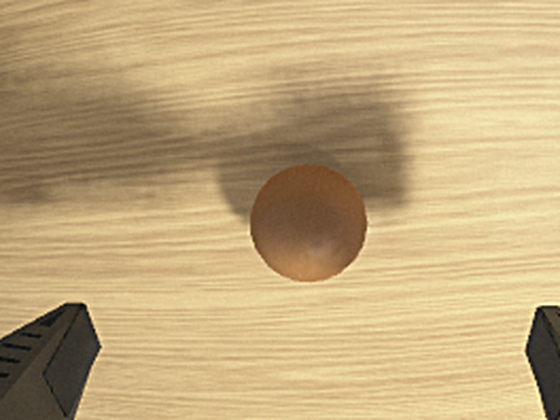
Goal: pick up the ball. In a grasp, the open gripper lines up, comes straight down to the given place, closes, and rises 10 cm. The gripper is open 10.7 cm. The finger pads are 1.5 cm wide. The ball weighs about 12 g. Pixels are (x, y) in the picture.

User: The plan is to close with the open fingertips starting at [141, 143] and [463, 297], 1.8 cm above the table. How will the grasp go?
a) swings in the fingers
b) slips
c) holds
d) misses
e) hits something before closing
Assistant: c
